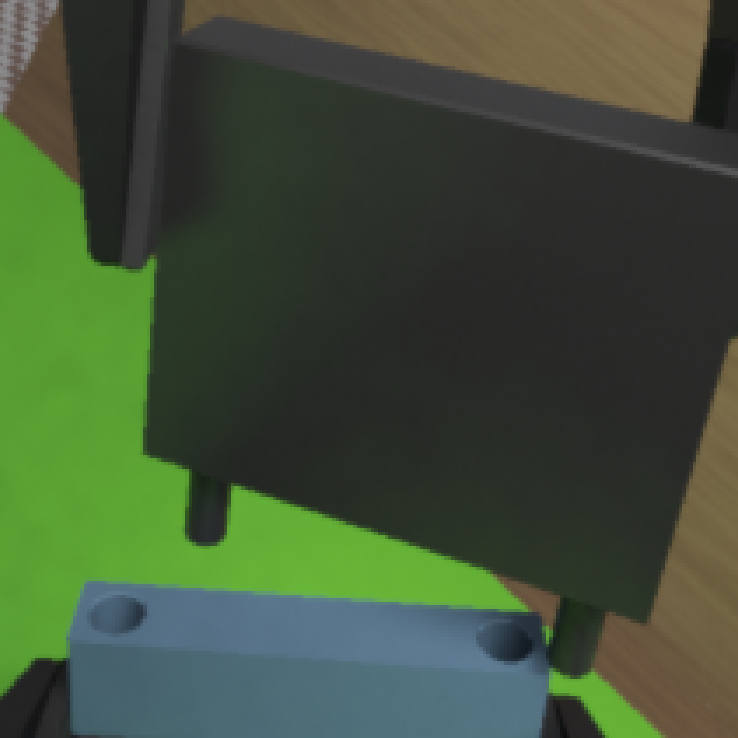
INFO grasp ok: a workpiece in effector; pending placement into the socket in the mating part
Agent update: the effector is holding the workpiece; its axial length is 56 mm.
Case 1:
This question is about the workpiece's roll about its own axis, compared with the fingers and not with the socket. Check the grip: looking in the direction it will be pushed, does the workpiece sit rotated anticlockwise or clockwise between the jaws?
It sits rotated clockwise between the jaws.
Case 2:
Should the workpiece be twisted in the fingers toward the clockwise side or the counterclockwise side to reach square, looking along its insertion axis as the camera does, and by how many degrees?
the counterclockwise side, 18 degrees
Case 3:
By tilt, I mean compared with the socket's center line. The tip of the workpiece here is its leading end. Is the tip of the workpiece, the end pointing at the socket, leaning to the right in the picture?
No
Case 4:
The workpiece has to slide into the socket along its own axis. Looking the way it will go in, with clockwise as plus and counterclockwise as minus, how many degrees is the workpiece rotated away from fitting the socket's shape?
+18°
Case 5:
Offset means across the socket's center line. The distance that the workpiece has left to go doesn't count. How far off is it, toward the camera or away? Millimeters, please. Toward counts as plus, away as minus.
-3 mm
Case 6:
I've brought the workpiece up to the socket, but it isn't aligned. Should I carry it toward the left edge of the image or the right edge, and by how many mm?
The left edge, 7 mm
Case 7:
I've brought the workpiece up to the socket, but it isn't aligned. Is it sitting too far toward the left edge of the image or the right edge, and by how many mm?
The right edge, 7 mm
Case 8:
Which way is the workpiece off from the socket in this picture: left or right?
right
